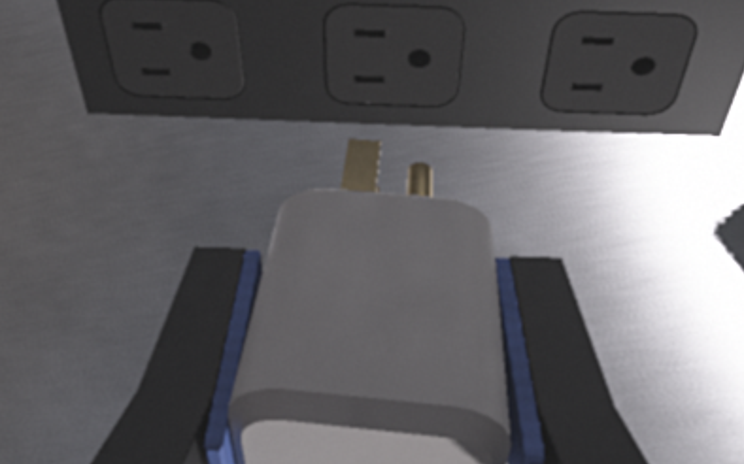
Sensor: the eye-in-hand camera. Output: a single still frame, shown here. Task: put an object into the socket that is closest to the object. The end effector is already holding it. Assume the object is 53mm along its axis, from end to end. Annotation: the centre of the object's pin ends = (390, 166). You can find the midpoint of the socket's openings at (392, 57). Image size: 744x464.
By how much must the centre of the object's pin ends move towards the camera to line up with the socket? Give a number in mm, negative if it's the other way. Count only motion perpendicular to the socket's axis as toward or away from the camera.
9.7
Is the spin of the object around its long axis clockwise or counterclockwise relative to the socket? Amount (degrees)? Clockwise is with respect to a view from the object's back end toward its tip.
0 degrees
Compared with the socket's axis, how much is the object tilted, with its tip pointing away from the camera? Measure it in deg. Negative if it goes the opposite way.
0
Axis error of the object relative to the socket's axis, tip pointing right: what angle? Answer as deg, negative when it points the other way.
3
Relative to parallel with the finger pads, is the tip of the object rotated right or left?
Right
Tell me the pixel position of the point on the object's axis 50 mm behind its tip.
(367, 451)
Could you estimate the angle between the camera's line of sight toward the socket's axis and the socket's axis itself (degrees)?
38 degrees
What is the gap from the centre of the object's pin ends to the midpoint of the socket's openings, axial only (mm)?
22.3 mm
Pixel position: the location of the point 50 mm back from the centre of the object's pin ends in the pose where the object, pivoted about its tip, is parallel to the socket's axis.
(385, 452)
